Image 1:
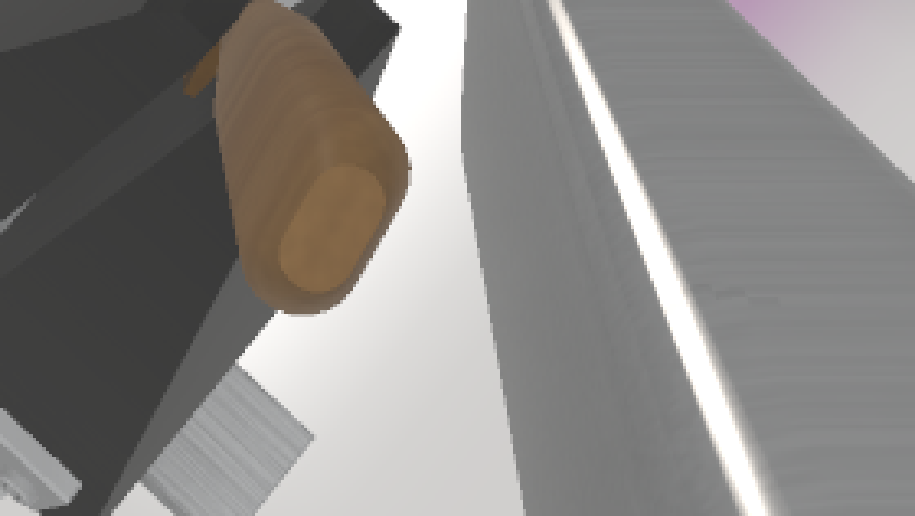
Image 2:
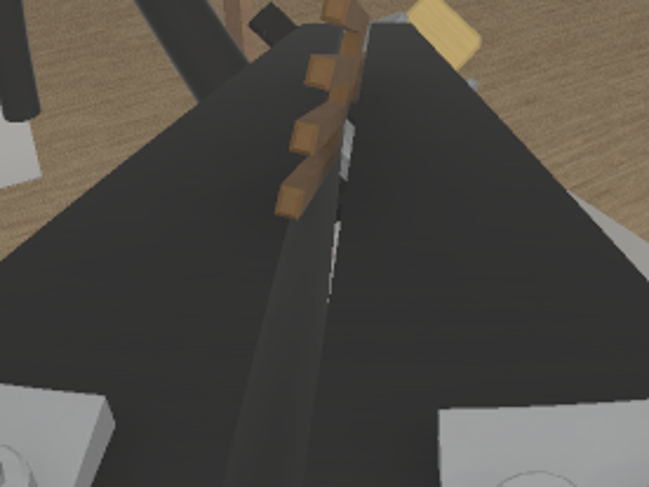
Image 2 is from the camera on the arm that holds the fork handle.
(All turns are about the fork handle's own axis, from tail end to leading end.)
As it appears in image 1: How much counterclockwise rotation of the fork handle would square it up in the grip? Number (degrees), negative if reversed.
-14
